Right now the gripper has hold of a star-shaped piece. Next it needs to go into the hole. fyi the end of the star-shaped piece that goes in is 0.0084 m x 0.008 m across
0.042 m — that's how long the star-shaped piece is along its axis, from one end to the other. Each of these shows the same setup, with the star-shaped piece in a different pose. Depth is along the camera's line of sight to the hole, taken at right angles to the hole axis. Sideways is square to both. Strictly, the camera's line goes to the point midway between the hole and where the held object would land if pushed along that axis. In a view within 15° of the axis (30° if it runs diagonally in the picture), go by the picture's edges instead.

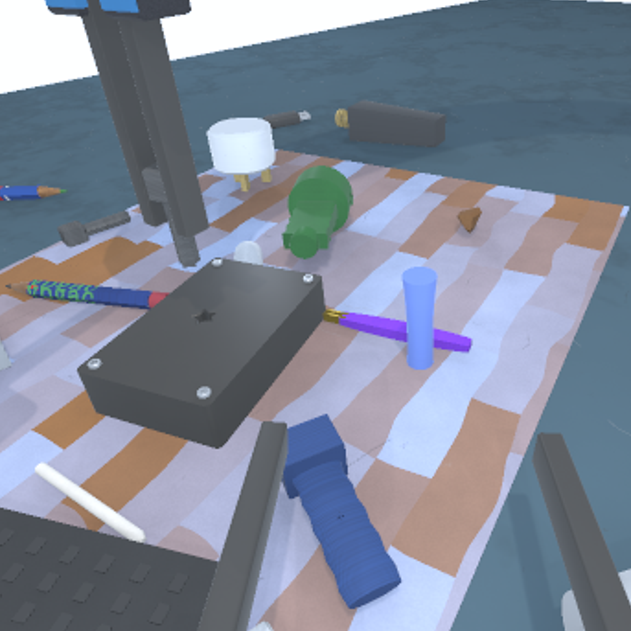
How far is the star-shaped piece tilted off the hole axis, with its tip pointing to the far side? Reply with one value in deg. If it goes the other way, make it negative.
0
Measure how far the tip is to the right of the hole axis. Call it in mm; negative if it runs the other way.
0.0
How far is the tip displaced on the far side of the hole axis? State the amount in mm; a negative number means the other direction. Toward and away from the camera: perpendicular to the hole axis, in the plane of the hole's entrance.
0.0
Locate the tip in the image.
(190, 263)

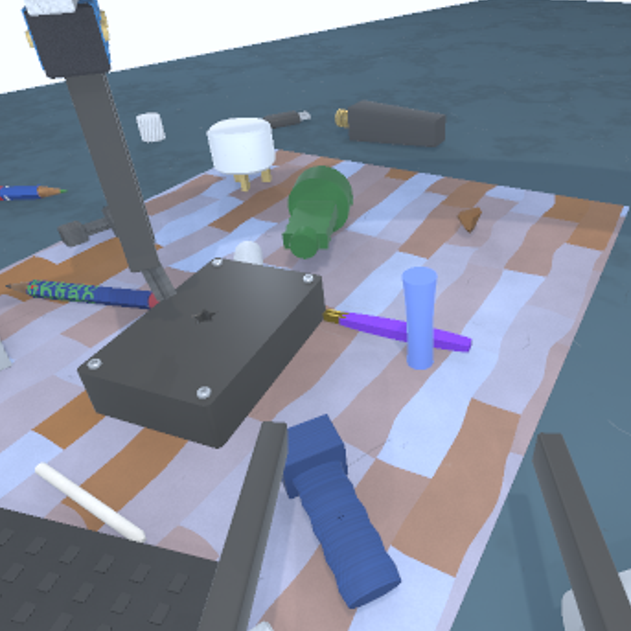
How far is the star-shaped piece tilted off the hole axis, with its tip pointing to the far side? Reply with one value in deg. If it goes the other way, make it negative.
-18
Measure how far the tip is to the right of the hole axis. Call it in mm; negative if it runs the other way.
-12.2
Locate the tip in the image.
(167, 296)

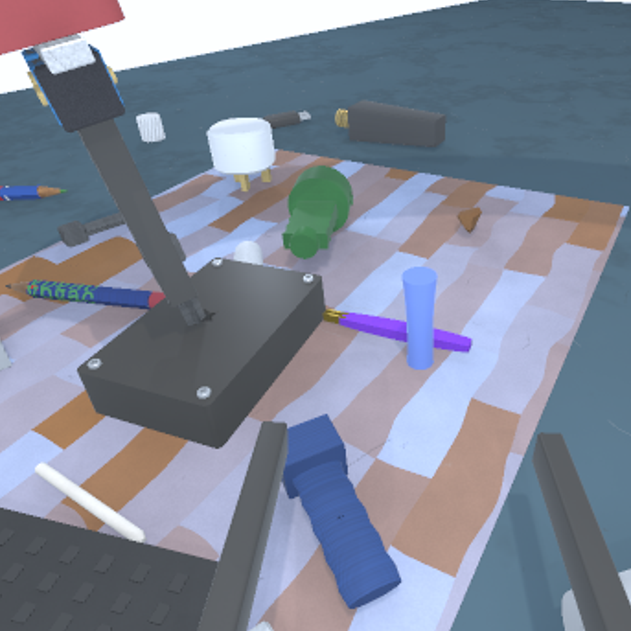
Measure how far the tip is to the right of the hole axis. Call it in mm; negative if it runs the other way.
-3.7
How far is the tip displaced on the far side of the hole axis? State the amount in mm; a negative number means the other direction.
-2.2
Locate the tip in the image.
(196, 319)

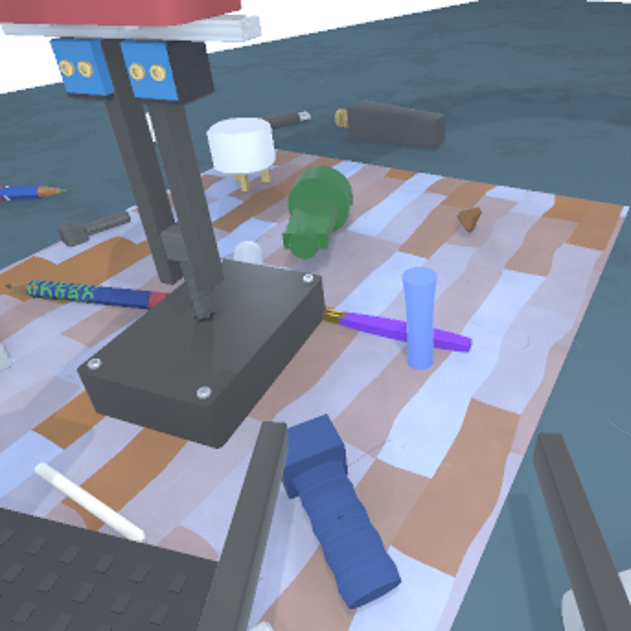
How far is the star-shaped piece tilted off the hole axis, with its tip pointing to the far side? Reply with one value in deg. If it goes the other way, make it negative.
0
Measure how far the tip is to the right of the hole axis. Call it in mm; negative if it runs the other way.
0.0
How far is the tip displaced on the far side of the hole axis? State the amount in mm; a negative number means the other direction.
0.0
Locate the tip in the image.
(203, 314)

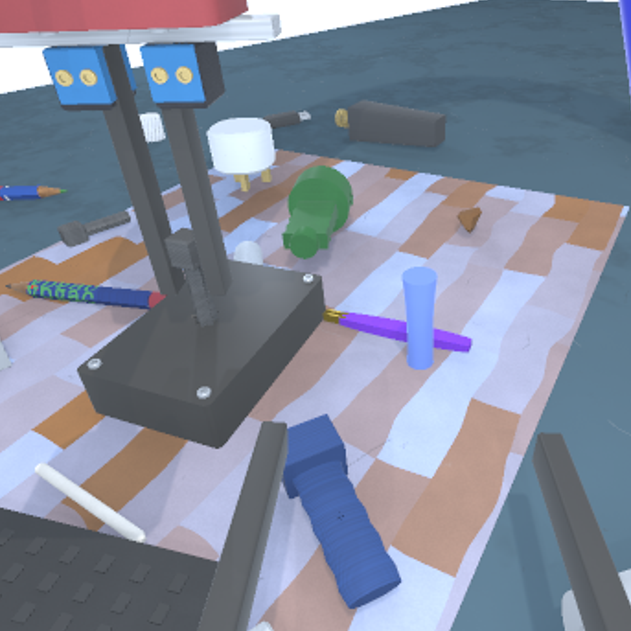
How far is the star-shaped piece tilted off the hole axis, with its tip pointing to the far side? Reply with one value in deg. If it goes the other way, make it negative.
0
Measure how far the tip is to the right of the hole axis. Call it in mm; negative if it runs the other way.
0.7
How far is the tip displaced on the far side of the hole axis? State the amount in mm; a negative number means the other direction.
-4.8
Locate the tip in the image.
(207, 321)

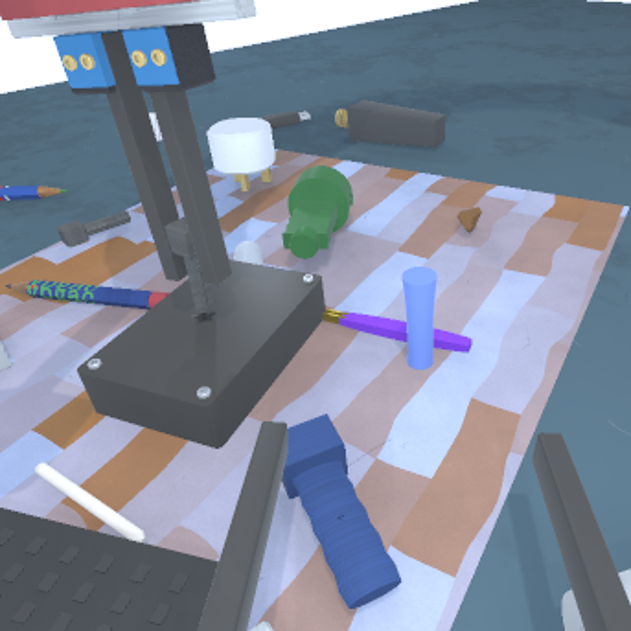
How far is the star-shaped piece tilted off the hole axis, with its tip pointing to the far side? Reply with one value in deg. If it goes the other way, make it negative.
2
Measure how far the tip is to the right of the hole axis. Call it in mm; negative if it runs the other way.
0.8
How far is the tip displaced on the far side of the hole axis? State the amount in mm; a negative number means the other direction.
1.5
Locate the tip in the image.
(204, 309)

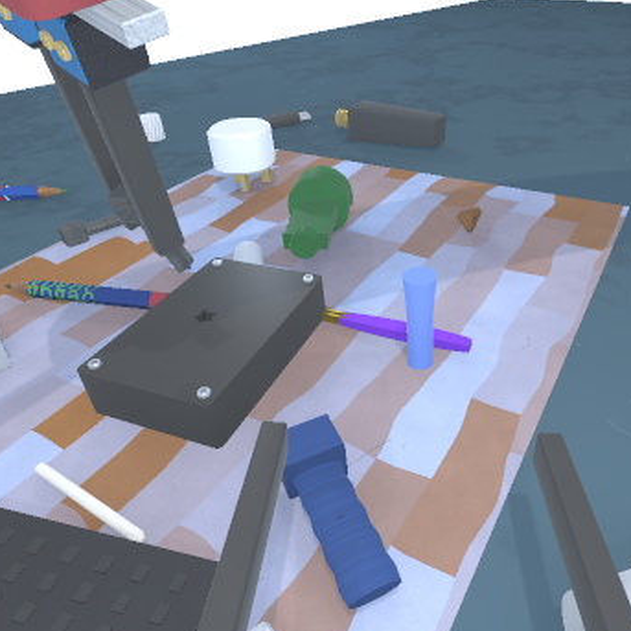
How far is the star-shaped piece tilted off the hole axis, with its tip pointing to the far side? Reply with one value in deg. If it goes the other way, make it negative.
9
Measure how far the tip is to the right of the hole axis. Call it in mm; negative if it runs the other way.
-2.1
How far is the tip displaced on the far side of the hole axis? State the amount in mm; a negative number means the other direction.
3.8
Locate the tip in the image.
(185, 266)

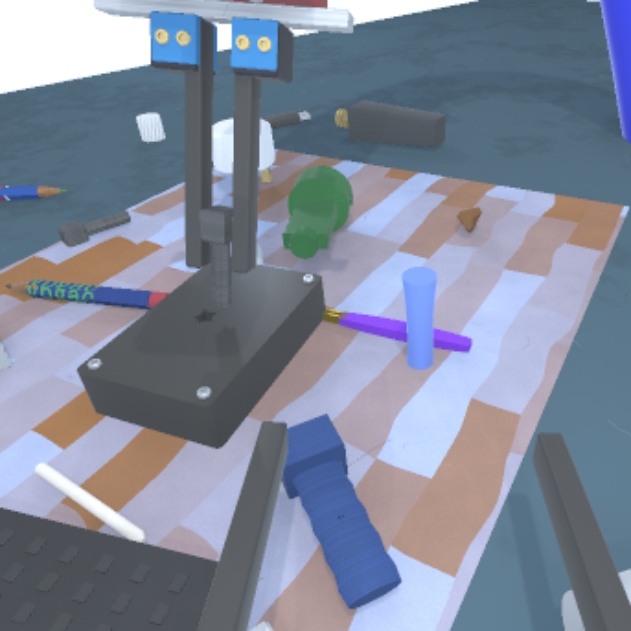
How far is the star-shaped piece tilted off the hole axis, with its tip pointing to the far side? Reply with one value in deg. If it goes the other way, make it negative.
-8
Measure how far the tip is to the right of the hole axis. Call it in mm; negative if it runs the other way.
8.2
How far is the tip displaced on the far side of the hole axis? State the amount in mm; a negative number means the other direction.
-4.2
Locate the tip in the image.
(221, 304)
